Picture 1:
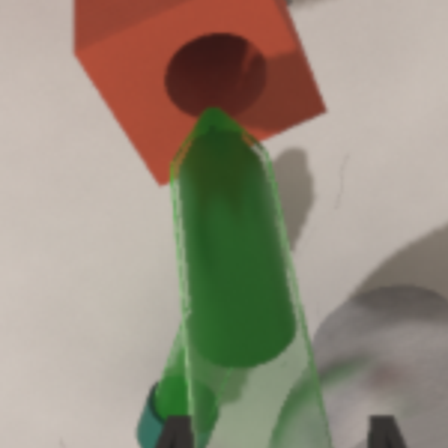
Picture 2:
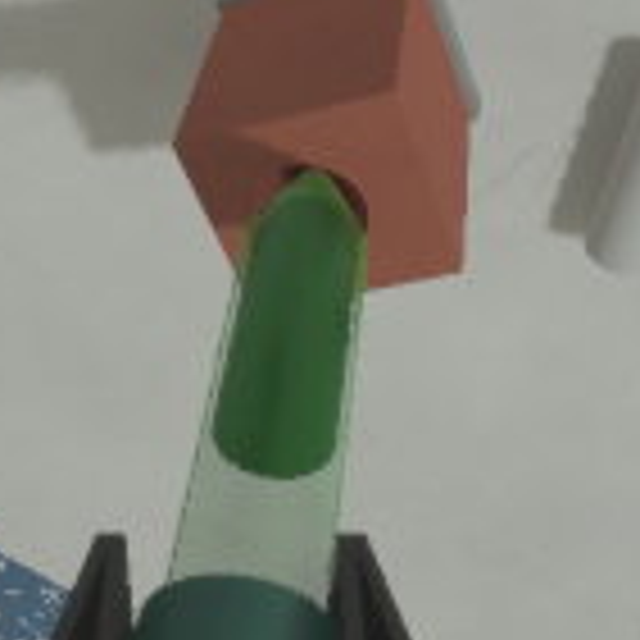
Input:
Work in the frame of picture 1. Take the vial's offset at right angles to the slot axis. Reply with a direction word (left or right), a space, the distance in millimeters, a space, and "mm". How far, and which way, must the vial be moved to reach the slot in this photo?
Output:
right 2.2 mm
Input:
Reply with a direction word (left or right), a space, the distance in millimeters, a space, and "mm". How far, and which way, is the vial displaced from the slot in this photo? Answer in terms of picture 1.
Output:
left 2.2 mm
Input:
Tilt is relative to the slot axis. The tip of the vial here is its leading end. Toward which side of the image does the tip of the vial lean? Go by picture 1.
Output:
Right
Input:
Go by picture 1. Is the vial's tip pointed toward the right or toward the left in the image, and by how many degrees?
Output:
Toward the right, 2°
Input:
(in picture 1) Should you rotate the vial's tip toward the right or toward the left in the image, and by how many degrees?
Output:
Toward the left, 2°
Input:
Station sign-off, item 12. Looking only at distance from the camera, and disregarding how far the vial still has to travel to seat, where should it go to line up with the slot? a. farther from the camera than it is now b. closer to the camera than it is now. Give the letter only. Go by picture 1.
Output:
b
